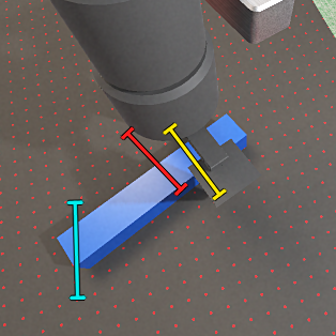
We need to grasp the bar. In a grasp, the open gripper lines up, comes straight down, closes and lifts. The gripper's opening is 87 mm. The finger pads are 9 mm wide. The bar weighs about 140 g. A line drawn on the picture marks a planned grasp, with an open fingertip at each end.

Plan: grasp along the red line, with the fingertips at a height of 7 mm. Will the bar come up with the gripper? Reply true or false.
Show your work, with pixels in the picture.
Open fingertips: [127, 133] and [181, 189]
Way in: a finger hits the bar at [174, 186].
Answer: false
